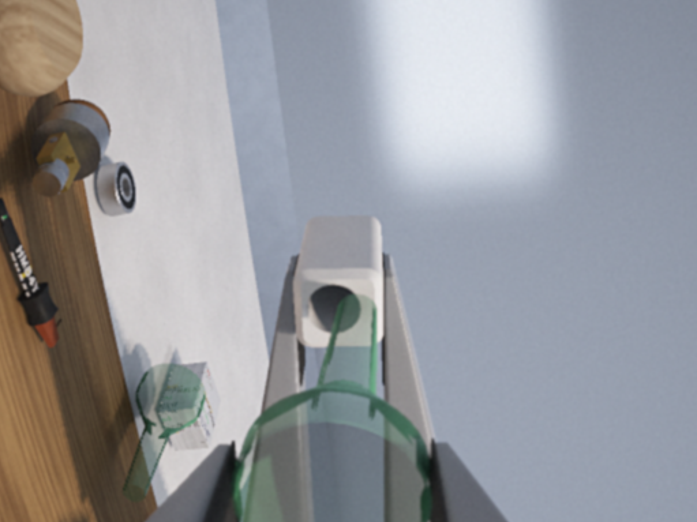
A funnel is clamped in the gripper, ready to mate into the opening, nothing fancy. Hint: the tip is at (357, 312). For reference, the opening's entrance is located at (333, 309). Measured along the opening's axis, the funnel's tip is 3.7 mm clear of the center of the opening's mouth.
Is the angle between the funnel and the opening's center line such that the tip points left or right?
right
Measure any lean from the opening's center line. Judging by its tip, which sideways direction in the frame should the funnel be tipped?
Left
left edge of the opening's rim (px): (306, 307)
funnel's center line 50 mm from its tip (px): (343, 410)
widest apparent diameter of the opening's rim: 55 px
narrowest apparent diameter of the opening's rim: 49 px
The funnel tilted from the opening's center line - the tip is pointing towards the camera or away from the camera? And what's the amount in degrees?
0 degrees
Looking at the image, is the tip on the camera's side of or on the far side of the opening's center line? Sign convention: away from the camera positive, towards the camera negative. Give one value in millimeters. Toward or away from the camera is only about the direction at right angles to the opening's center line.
-1
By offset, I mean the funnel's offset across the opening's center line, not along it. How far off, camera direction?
1 mm too close to the camera.
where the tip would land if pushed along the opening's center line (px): (357, 306)
